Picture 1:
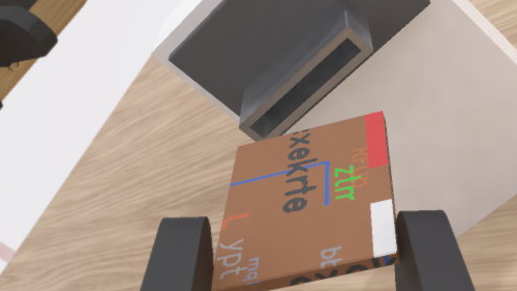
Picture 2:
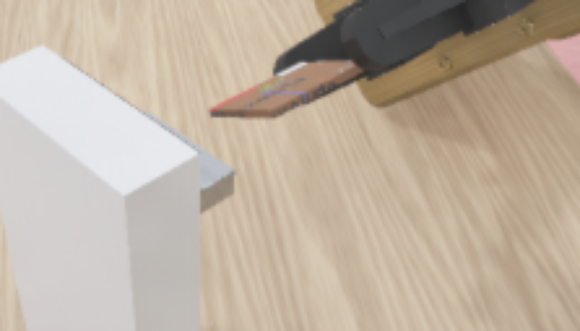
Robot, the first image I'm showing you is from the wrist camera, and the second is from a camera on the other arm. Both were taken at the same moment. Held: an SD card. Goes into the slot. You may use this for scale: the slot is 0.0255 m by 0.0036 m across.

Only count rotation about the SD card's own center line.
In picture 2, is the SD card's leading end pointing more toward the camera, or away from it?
toward
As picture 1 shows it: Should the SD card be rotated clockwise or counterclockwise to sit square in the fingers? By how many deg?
17° clockwise
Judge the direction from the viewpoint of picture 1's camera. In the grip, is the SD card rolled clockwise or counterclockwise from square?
counterclockwise
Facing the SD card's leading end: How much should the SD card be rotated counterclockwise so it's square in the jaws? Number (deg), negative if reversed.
17
